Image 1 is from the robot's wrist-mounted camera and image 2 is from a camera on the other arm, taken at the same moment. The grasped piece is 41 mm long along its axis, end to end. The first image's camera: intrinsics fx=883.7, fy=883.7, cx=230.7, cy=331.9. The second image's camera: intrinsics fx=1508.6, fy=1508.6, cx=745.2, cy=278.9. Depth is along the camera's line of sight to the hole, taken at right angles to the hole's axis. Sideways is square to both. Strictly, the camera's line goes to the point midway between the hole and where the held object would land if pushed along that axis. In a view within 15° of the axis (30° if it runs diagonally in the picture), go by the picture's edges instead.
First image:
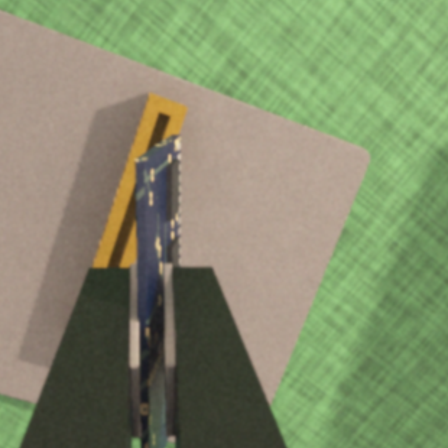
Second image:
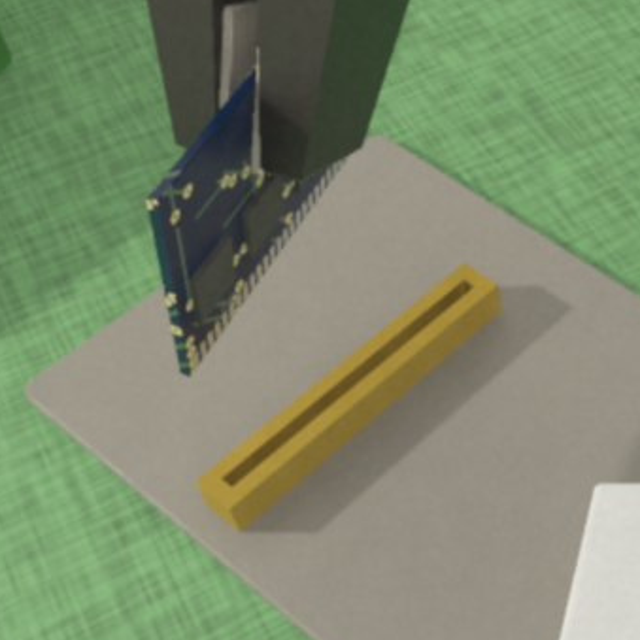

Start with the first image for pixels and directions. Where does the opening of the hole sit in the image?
(124, 232)
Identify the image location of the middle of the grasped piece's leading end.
(176, 273)
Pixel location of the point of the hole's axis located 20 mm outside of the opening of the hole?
(125, 253)
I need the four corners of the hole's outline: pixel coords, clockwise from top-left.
(159, 111), (171, 116), (93, 344), (81, 341)
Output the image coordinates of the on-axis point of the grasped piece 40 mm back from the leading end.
(144, 335)
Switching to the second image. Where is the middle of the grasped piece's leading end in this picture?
(277, 248)
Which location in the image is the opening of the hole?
(354, 377)
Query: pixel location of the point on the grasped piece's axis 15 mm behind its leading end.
(272, 188)
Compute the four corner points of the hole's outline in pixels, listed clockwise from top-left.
(220, 478), (464, 279), (475, 286), (231, 487)
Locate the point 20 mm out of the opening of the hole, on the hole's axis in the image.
(332, 300)
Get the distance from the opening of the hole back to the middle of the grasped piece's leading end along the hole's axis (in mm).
26.0 mm
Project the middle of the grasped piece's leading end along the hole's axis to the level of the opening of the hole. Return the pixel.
(310, 350)
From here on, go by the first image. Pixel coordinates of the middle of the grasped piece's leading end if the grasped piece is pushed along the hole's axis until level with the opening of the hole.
(169, 243)
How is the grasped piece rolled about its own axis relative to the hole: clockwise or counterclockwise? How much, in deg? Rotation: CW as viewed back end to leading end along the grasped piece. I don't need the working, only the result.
counterclockwise, 20°
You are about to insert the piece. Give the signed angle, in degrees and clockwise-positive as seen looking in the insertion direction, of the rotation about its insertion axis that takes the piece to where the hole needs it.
+20°
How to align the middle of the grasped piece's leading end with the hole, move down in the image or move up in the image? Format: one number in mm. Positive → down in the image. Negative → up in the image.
-2.8
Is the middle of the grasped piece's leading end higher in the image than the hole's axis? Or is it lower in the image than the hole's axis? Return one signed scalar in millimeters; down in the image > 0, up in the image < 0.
2.8
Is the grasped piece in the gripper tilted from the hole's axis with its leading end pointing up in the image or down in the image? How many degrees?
down, 1°
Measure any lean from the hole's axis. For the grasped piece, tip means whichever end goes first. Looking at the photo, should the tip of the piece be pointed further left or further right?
It should be pointed further left.
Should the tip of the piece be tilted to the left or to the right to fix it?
The tip should be tilted to the left.
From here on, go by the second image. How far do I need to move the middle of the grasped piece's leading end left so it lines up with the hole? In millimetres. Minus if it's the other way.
-5.7
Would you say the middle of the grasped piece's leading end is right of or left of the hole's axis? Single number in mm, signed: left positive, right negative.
5.7
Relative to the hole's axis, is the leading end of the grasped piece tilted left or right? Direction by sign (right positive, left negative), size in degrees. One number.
-7
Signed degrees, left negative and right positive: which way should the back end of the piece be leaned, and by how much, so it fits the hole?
-7°
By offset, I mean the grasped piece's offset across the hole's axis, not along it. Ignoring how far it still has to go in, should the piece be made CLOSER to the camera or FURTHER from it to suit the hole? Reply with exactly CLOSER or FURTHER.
CLOSER
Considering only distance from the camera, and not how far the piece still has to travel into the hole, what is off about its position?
It is too far from the camera
